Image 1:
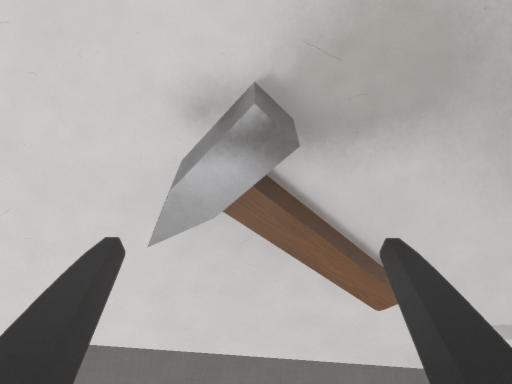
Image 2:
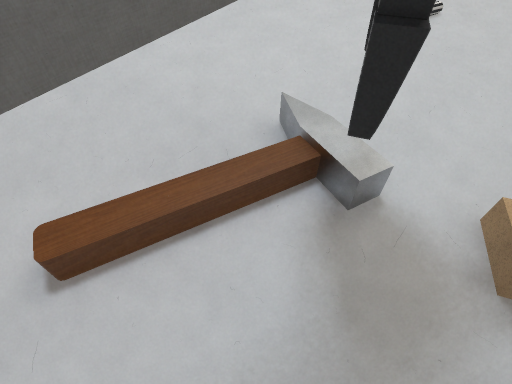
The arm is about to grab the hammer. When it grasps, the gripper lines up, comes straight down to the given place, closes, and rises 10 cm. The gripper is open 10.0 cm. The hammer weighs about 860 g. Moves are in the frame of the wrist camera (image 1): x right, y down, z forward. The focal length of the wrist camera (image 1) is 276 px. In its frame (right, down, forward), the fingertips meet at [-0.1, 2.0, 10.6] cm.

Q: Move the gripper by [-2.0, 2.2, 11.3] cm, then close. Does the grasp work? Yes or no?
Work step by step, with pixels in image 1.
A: Open fingertips: [166, 245] and [292, 245]
Their height above the table: 1.2 cm
Way in: a finger hits the hammer at [298, 254].
Answer: No
